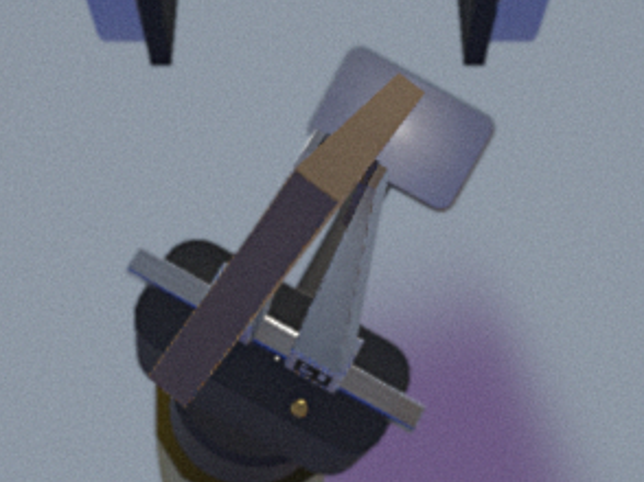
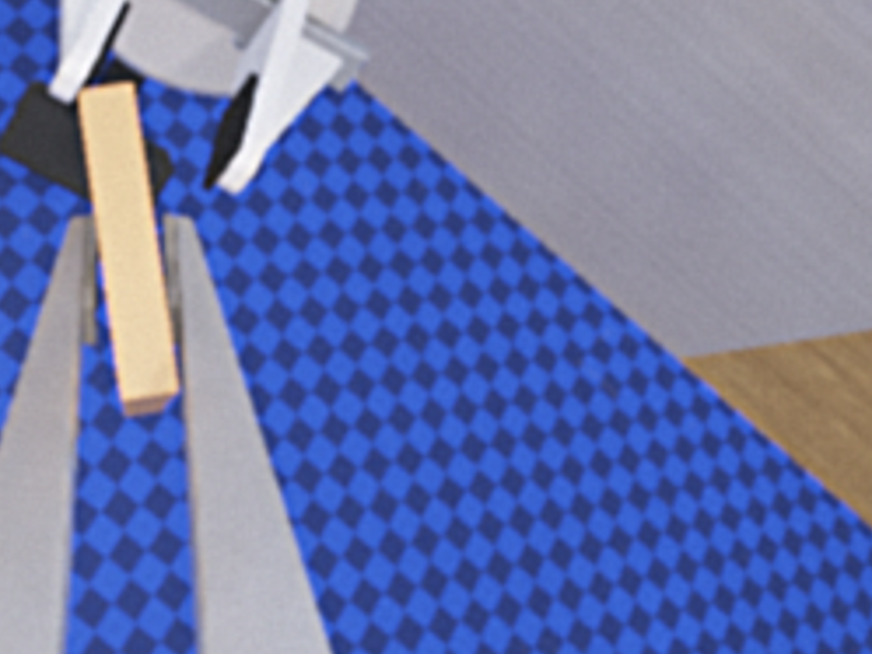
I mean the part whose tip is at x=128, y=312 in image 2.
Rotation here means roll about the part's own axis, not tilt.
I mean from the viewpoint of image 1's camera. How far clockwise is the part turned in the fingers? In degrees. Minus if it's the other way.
8
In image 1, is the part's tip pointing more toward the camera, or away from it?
Toward
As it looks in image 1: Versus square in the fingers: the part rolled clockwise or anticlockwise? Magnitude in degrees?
Clockwise, 8°
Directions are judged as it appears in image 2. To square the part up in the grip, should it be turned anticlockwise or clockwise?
Clockwise
